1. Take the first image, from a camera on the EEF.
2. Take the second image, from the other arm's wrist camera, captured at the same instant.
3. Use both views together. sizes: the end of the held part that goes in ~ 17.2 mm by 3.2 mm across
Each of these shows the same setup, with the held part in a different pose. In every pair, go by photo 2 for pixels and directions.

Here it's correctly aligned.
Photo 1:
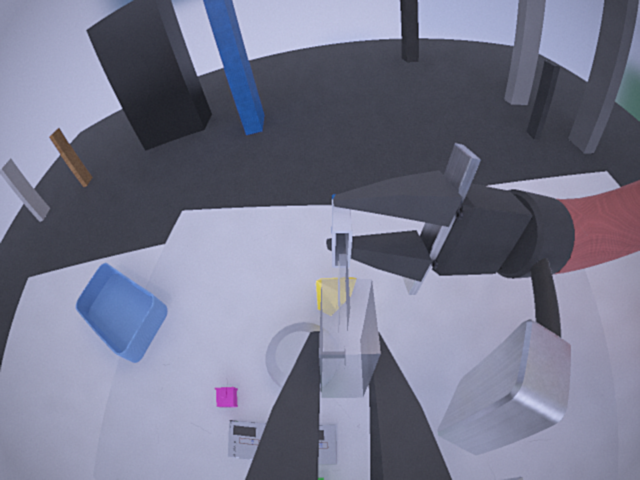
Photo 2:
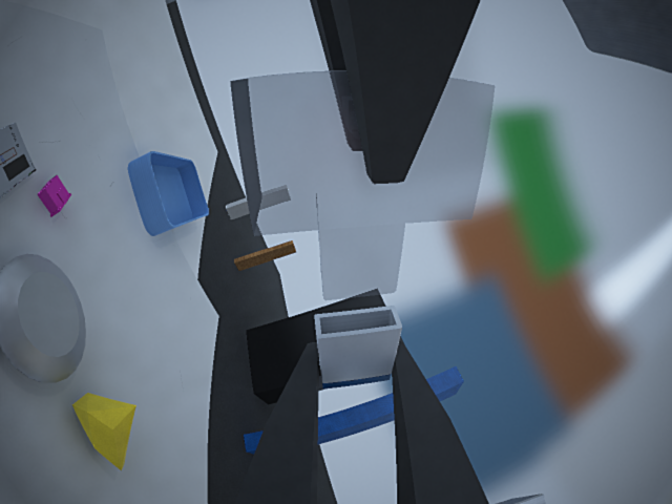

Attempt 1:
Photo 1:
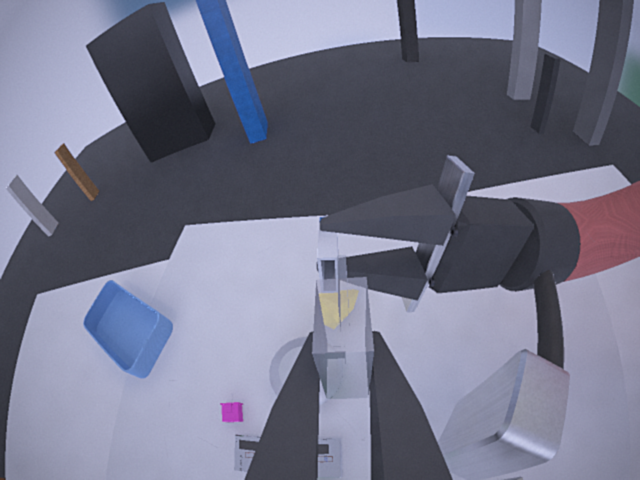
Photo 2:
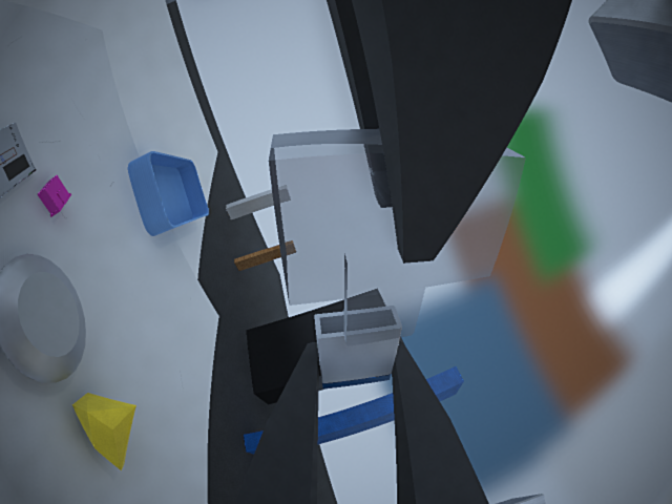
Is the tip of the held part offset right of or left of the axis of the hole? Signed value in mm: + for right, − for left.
6

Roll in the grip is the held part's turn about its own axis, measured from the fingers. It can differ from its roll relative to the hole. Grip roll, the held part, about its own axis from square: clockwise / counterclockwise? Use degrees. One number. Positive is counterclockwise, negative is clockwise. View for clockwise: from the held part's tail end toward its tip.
5

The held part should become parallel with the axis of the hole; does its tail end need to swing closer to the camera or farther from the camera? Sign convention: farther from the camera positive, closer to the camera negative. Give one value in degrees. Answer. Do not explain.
0

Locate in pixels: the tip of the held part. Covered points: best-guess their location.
(379, 336)

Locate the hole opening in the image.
(357, 321)

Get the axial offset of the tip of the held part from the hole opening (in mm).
0 mm
